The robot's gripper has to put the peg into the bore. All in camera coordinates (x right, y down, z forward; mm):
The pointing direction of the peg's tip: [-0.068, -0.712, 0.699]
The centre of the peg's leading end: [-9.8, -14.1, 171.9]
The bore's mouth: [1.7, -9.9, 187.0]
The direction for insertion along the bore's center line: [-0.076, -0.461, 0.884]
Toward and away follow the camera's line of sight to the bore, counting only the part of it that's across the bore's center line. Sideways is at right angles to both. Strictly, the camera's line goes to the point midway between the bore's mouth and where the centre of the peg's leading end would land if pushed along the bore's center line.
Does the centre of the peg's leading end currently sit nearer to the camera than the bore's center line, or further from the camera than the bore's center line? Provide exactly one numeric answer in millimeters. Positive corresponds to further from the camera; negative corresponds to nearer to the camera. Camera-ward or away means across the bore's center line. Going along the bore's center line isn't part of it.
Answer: -12.1
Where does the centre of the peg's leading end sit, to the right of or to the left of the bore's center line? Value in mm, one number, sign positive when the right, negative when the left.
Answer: -11.0
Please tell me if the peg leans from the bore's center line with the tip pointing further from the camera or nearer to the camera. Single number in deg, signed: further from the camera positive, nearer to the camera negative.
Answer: -17.8
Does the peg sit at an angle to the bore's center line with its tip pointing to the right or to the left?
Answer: Right
